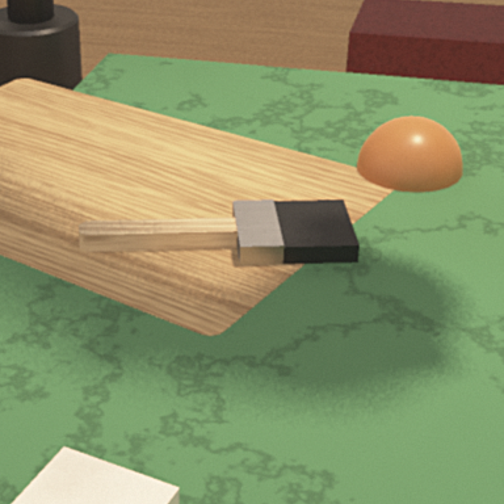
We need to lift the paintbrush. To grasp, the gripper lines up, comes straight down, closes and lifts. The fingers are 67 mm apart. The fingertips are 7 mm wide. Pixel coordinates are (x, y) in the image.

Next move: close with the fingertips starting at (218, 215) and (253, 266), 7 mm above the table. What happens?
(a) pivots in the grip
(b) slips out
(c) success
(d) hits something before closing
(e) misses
c
